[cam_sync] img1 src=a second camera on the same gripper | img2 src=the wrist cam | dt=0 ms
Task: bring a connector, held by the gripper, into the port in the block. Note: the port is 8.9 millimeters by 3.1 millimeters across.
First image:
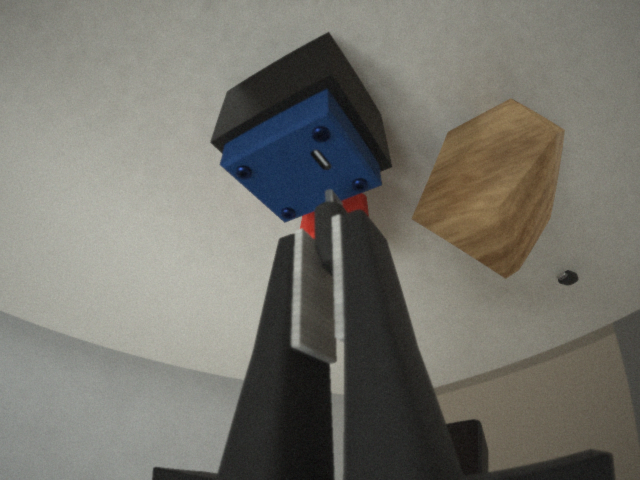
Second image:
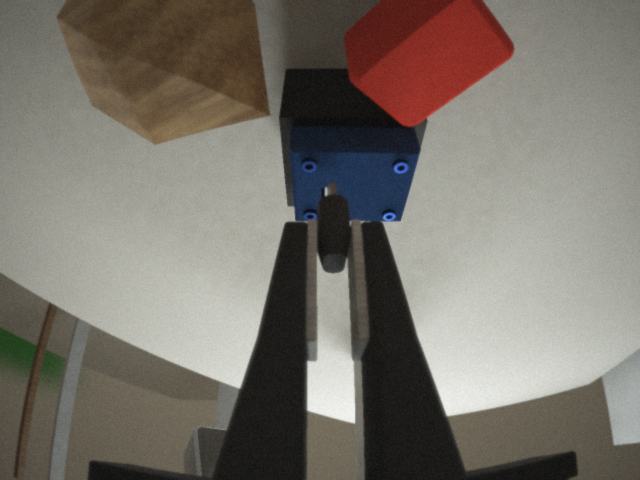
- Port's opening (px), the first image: (321, 160)
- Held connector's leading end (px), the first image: (334, 197)
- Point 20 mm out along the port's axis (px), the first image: (321, 213)
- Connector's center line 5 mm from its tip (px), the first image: (334, 210)
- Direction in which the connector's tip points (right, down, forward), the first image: [0.00, -0.83, 0.56]
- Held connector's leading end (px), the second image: (331, 191)
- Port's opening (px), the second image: (326, 196)
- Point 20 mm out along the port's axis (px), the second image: (327, 248)
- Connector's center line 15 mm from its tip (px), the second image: (333, 233)
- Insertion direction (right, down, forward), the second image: [0.00, -0.83, 0.56]
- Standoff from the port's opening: 6.7 mm
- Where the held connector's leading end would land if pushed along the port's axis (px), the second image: (331, 175)
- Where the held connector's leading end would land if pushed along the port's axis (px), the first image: (333, 181)

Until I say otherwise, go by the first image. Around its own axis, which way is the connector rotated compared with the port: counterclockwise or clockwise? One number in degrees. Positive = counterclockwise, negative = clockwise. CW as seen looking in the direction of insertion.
-2

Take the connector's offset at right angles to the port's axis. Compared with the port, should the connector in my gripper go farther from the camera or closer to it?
It should go closer to the camera.

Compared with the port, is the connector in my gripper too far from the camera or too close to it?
It's too far from the camera.

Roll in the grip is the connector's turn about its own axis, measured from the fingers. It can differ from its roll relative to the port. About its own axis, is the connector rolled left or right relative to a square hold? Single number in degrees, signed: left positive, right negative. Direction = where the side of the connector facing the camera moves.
-2

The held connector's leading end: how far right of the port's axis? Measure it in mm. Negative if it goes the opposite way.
3.4

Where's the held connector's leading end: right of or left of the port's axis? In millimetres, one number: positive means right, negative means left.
3.4
